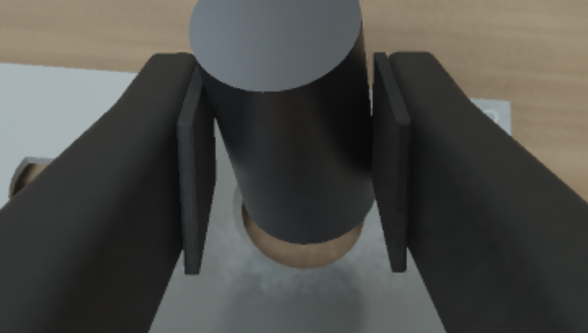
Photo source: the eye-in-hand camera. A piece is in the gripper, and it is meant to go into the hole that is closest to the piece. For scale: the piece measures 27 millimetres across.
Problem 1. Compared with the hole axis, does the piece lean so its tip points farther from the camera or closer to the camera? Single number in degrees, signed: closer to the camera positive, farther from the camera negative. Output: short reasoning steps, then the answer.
Tip at [310, 183]
30 mm back along its center line: [290, 94]
If it were straight, that would be at [324, 114]
The difference has a component of 15.5 px farther from the camera
At about 5.18 px/mm, that's 15.5 / 5.18 = 3.0 mm
Its back end leans asin(3.0 / 30) = 6° that way, so its tip points closer to the camera
Final answer: +6
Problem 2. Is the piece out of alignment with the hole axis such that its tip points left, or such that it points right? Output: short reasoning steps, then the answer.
Tip at [310, 183]
30 mm back along its center line: [290, 94]
If it were straight, that would be at [324, 114]
The difference has a component of 37.1 px left
At about 5.86 px/mm, that's 37.1 / 5.86 = 6.3 mm
Its back end leans asin(6.3 / 30) = 12° that way, so its tip points right
Final answer: right
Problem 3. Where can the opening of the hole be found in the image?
[304, 206]
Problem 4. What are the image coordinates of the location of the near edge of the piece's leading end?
[296, 243]
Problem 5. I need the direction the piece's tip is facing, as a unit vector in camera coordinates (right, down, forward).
[0.10, 0.53, 0.84]
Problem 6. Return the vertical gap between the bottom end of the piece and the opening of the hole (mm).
21.0 mm
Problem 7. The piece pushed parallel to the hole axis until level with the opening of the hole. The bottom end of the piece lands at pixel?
[302, 221]
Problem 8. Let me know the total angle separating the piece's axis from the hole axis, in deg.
13°
